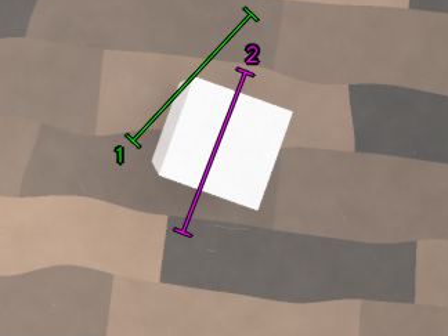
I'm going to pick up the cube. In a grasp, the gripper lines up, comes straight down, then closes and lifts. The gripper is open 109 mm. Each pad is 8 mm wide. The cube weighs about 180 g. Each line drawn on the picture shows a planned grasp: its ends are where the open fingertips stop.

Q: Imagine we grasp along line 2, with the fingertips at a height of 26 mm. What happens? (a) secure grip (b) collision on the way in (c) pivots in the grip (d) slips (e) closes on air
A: a
